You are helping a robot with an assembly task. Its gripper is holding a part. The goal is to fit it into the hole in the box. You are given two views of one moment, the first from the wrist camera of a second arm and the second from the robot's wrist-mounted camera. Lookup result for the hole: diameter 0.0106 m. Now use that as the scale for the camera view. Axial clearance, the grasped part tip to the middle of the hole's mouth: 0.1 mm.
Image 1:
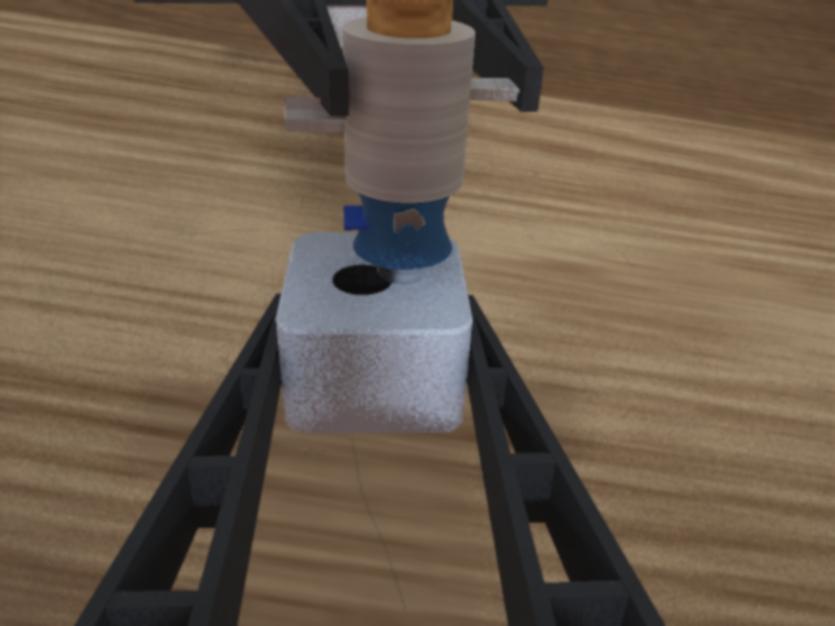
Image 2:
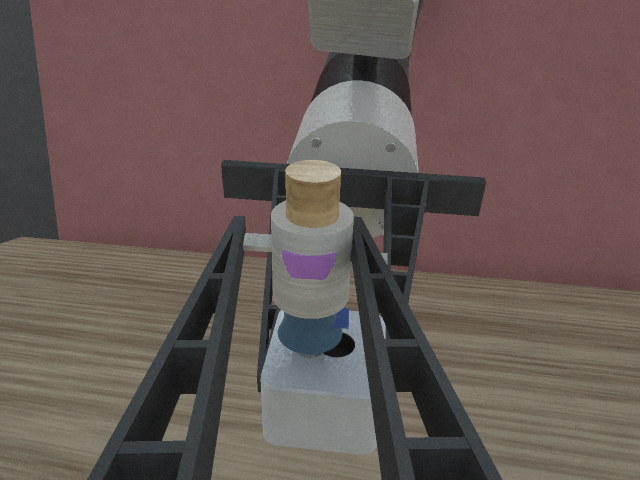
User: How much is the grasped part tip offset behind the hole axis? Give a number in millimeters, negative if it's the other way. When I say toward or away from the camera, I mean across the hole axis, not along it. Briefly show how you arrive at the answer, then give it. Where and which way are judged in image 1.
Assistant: Image 1: tip at [402, 271], hole at [362, 279]
Image 2: tip at [309, 347], hole at [335, 343]
Let g be the gap along the axis, d the offset away from image 1's camera, and s the offset to the right in image 1
s ≈ 7.3 mm
In image 1 it looks 1.3 mm out along the axis: 0.86 g + 0.51 d - 0.02 s = 1.3
In image 2 it looks -1.3 mm out along the axis: 0.75 g - 0.67 d + 0.04 s = -1.3
Solving: g = 0.2 mm, d = 2.6 mm
Answer: 2.6
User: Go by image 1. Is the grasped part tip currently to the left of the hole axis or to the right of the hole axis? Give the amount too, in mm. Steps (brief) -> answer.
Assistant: Tip at [402, 271], hole at [362, 279]
Gap along the axis ≈ 0.1 mm
Pushed straight in, it lands at [402, 272]
Its miss has a component of 39.5 px to the right
Scale that way ≈ 5.42 px/mm
Offset = 39.5 / 5.42 = 7.3 mm
Answer: 7.3 mm right
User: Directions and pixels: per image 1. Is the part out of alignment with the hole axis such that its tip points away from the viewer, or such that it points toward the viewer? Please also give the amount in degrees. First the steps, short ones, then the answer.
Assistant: If it were straight, the part would be seen about 60° from end-on
It's seen about 60° from end-on
Its rear end leans 60 - 60 = 0°
Answer: 0 degrees
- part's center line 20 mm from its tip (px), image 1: [404, 170]
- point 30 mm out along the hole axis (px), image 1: [361, 117]
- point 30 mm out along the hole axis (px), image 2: [340, 256]
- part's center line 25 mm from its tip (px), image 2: [311, 275]
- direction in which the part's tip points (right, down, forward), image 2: [-0.03, 0.86, 0.52]
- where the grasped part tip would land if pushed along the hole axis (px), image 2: [309, 347]
